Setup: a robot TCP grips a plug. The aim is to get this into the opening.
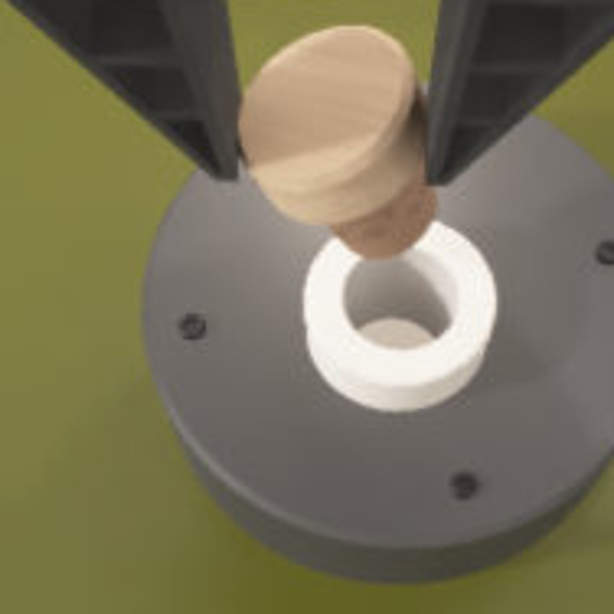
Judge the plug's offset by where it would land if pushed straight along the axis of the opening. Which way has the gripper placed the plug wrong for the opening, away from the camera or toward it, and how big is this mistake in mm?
Away from the camera, 6.7 mm.

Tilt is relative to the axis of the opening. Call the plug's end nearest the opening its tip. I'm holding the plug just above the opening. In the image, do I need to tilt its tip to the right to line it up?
No

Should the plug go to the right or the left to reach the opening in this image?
The right

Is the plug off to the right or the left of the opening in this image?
The left
